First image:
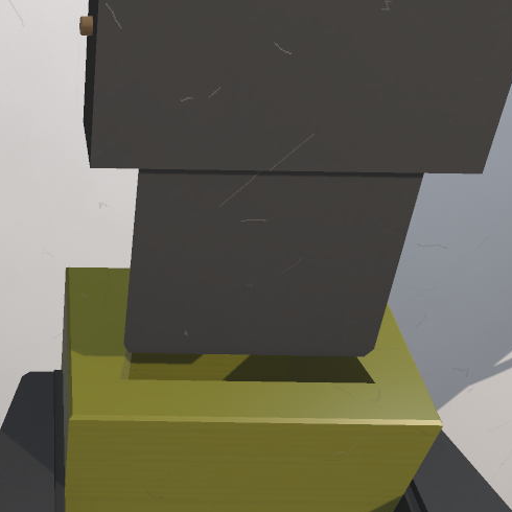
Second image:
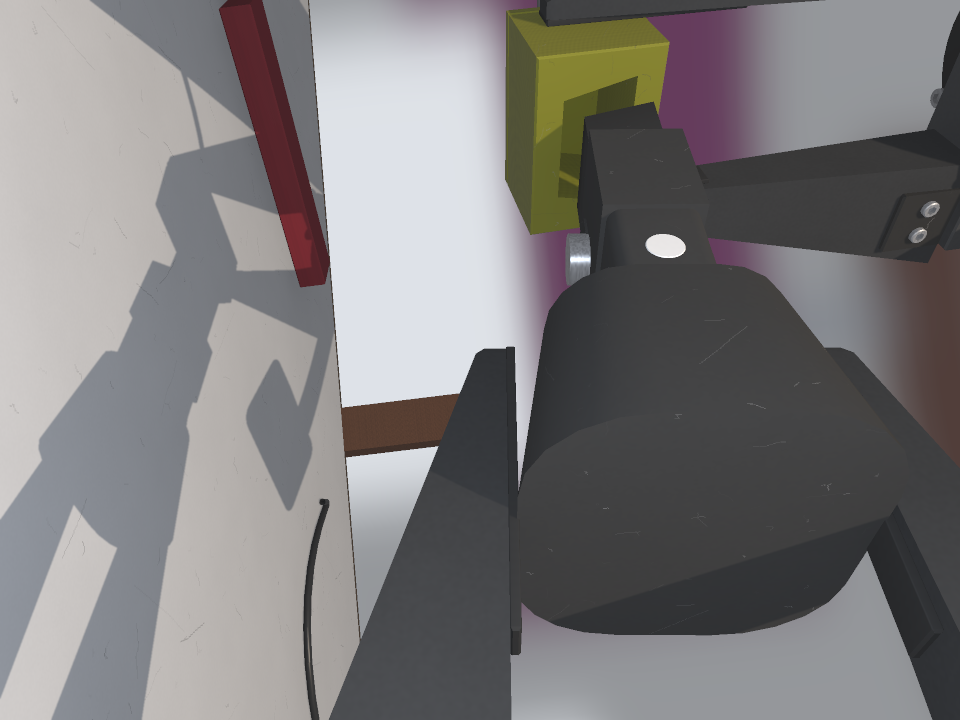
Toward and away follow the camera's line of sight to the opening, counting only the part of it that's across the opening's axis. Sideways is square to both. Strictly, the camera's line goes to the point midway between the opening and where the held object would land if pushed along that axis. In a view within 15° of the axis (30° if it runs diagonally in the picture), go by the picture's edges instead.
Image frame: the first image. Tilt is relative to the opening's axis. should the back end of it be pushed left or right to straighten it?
right
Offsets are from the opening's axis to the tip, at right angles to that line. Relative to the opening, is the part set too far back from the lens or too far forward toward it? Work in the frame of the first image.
Too far forward toward the lens, 2.7 mm.
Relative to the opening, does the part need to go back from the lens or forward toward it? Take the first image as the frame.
Back from the lens, 2.7 mm.
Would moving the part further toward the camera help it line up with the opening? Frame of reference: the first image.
No
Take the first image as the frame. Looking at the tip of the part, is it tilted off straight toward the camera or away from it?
Toward
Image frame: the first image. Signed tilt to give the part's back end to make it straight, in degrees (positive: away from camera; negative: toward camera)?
-13°
